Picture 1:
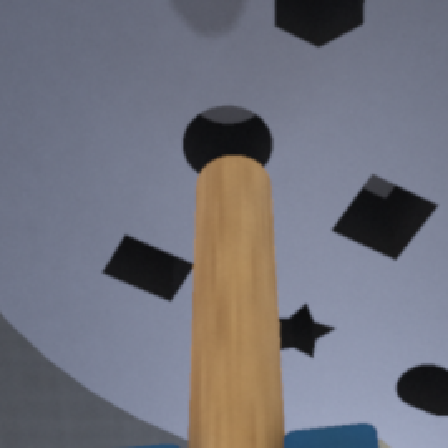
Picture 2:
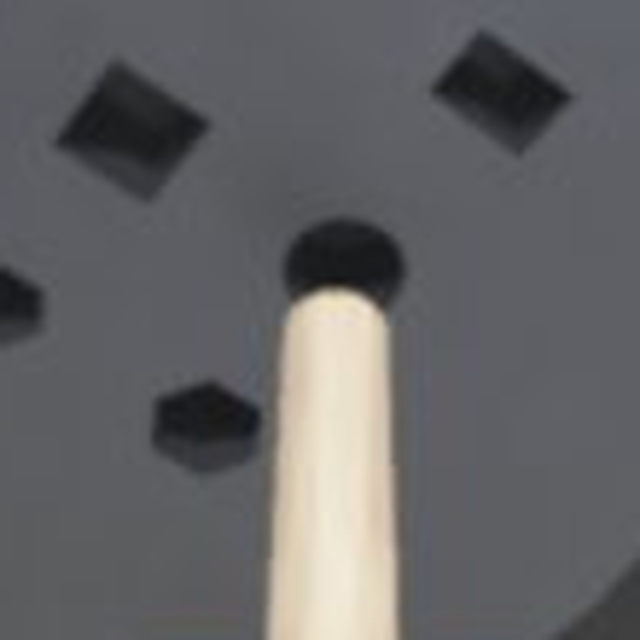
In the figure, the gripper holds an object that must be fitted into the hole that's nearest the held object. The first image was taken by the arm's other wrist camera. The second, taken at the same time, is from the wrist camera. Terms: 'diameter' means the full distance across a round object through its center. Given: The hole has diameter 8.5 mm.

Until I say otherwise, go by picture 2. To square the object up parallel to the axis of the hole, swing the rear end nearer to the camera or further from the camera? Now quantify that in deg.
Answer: 0°

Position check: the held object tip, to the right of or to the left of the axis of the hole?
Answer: Left
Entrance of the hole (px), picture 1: (227, 145)
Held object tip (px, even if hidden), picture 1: (233, 182)
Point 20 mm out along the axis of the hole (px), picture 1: (226, 277)
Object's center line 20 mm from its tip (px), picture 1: (235, 327)
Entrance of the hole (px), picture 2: (344, 272)
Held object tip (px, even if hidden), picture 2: (335, 329)
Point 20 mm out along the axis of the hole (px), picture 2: (346, 446)
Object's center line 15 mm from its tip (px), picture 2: (334, 468)
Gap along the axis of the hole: 6.8 mm
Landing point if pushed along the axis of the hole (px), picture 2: (335, 276)
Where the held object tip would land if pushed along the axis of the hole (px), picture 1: (233, 141)

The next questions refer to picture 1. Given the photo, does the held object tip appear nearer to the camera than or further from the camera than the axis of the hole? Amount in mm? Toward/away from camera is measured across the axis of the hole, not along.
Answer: Nearer, 0.4 mm
